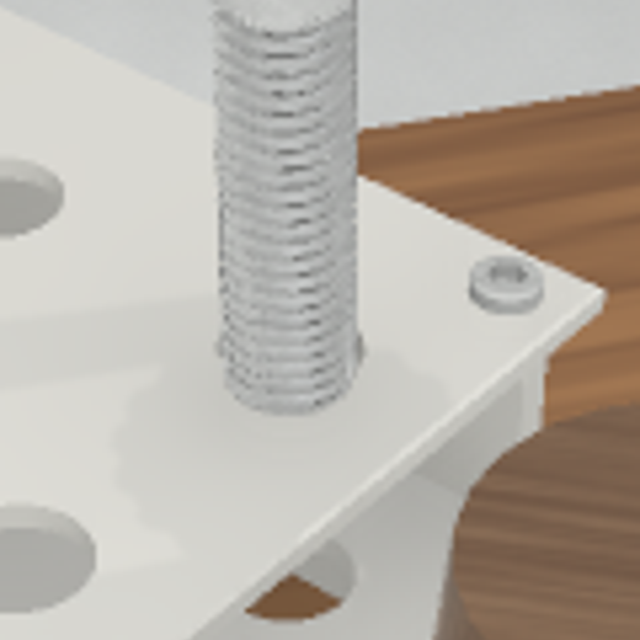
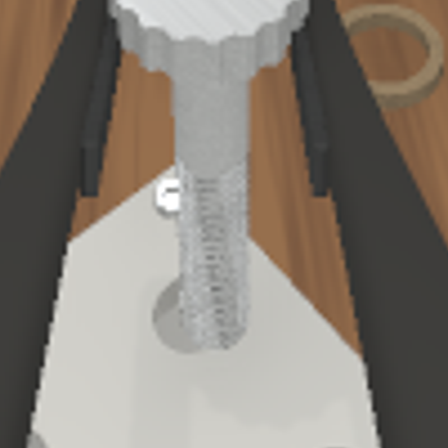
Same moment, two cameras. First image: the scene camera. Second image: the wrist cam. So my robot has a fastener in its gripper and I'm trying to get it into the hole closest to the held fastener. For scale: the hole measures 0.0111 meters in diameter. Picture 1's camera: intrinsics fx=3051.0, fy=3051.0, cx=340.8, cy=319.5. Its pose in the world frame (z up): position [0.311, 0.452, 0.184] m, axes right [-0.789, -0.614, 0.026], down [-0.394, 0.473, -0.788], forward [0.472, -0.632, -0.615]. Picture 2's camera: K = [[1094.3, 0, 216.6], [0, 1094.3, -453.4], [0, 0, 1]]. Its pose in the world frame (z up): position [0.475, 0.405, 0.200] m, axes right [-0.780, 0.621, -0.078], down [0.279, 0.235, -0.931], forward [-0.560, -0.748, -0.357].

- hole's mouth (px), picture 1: (290, 347)
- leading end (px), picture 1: (289, 373)
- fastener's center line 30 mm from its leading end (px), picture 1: (284, 48)
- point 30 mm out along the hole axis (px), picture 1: (297, 6)
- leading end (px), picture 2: (215, 315)
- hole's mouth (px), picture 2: (190, 313)
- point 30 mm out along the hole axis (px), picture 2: (171, 160)
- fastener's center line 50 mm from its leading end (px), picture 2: (210, 59)
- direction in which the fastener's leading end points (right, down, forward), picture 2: [0.01, 0.92, 0.40]
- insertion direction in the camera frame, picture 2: [0.08, 0.93, 0.36]
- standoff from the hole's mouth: 0.5 mm
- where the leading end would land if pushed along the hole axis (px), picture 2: (215, 318)
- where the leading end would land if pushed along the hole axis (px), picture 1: (289, 378)
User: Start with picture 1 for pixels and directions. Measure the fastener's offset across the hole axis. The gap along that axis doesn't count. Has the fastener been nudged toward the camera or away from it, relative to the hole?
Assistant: Toward it
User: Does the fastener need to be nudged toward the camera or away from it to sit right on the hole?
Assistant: Away from it
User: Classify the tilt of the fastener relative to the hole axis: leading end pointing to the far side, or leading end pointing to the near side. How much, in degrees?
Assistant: far side, 4.2°
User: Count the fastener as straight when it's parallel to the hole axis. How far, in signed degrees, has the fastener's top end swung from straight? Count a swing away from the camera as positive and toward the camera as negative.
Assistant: -4.2°
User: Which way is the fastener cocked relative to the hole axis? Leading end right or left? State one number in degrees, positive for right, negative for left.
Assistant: 1.4
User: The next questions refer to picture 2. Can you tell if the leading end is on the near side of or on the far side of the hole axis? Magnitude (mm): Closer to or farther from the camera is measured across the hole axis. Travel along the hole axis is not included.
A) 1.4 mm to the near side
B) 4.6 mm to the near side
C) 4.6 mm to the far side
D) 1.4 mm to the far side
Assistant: A
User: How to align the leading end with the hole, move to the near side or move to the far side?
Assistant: far side
